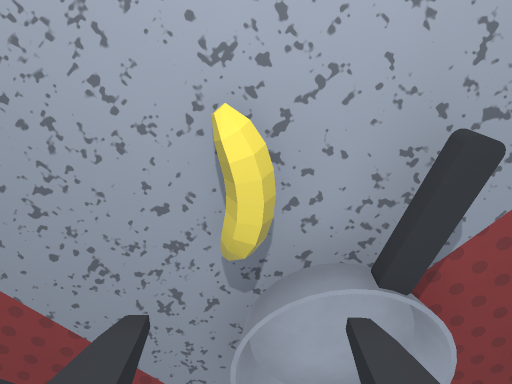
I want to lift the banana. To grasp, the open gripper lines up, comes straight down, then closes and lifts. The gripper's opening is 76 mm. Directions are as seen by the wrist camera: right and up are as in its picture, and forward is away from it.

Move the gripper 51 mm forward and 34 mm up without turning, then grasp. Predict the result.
The fingers miss it, and close on air.

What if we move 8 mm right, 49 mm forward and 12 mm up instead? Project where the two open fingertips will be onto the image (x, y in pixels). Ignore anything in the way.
(194, 262) and (336, 264)

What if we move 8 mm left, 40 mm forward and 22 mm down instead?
(159, 333) and (308, 335)

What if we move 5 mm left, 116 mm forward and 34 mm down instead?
(193, 303) and (296, 305)

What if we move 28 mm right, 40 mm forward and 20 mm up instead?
(230, 249) and (379, 251)

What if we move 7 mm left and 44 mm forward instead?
(164, 287) and (310, 289)

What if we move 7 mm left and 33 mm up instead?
(130, 233) and (327, 236)

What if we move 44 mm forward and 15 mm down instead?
(177, 316) and (323, 318)
